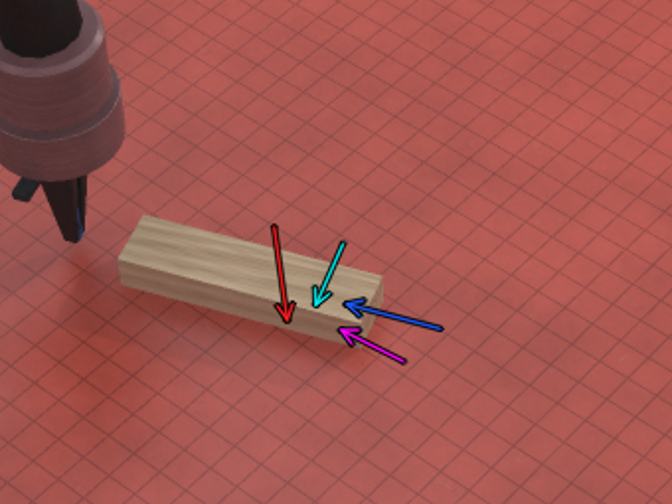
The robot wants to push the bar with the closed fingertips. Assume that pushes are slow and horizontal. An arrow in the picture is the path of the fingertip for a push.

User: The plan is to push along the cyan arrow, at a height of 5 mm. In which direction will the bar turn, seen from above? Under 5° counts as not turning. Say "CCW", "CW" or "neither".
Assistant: CW
